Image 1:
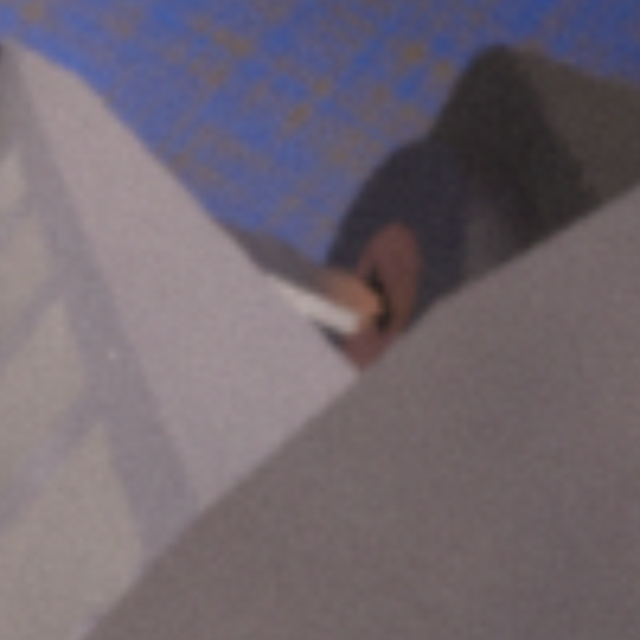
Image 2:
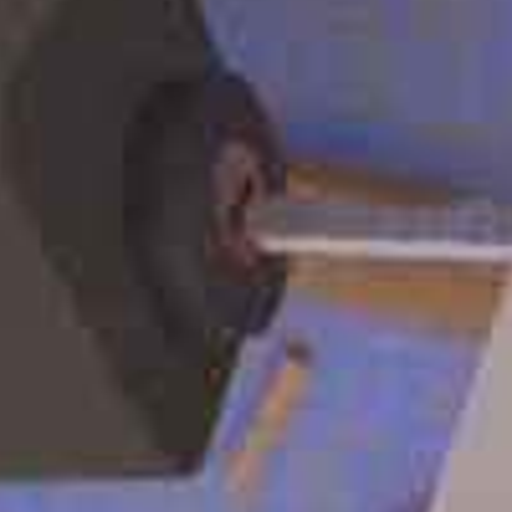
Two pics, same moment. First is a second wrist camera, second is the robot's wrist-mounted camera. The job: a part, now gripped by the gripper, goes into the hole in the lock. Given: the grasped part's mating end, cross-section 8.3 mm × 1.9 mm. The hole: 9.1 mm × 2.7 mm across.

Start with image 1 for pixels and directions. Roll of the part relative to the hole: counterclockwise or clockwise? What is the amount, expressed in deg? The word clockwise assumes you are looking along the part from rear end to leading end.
Counterclockwise, 2°
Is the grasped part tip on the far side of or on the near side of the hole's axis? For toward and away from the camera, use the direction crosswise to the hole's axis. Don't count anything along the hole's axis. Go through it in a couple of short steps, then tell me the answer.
Image 1: leading end at (372, 310), hole at (378, 299)
Image 2: leading end at (246, 216), hole at (241, 203)
Let g be the gap along the axis, d the offset away from image 1's camera, and s the offset downward in image 1
s ≈ 1.2 mm
In image 1 it looks 0.2 mm out along the axis: 0.91 g + 0.42 d = 0.2
In image 2 it looks 1.5 mm across the axis (down is positive): -0.94 d - 0.35 s = 1.5
Solving: g = 1.2 mm, d = -2.0 mm
So: Near side
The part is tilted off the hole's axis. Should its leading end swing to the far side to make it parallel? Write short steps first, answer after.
Leading end at (372, 310)
10 mm back along its center line: (282, 269)
If it were straight, that would be at (272, 283)
The difference has a component of 3.7 px to the near side
At about 4.09 px/mm, that's 3.7 / 4.09 = 0.9 mm
Its rear end leans asin(0.9 / 10) = 5° that way, so its leading end points to the far side
So: No
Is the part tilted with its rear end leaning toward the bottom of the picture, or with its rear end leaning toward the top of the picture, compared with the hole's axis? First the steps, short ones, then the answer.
Leading end at (372, 310)
10 mm back along its center line: (282, 269)
If it were straight, that would be at (272, 283)
The difference has a component of 16.3 px toward the top of the picture
At about 11.36 px/mm, that's 16.3 / 11.36 = 1.4 mm
Its rear end leans asin(1.4 / 10) = 8° that way, so its leading end points toward the bottom of the picture
So: Up
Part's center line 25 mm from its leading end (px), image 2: (465, 225)
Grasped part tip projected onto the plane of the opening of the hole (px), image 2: (237, 217)
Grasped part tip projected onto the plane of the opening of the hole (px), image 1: (384, 314)
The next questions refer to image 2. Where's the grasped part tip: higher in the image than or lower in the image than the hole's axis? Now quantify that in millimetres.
Lower, 1.5 mm
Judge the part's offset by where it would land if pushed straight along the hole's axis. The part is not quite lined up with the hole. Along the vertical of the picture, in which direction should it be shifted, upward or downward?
Upward
